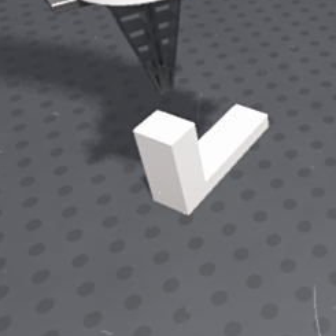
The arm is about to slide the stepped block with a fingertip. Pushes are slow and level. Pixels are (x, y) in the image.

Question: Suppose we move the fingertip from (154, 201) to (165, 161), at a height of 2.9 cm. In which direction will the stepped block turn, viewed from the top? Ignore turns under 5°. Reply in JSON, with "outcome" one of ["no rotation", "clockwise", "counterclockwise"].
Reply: {"outcome": "clockwise"}
